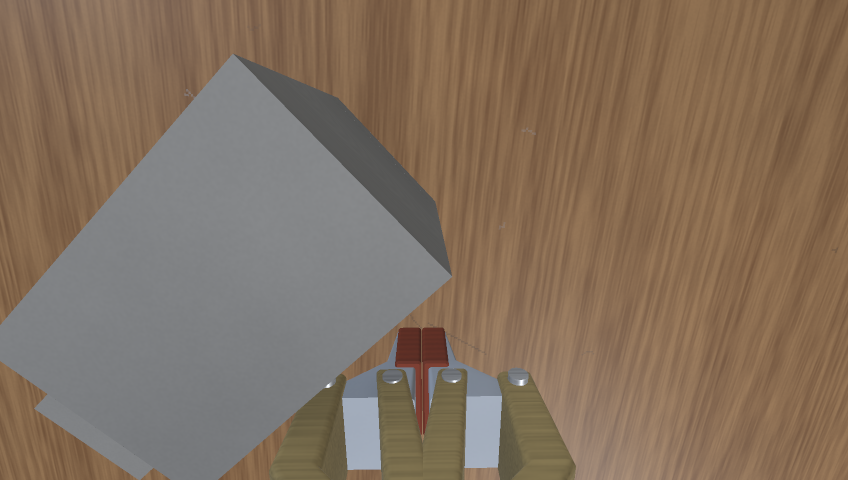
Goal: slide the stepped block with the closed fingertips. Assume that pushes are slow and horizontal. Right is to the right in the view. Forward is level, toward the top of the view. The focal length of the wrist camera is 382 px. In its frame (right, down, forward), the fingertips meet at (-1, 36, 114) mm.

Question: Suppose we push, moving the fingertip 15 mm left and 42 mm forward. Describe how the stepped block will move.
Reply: It slides, and turns counterclockwise by about 25° (seen from above).
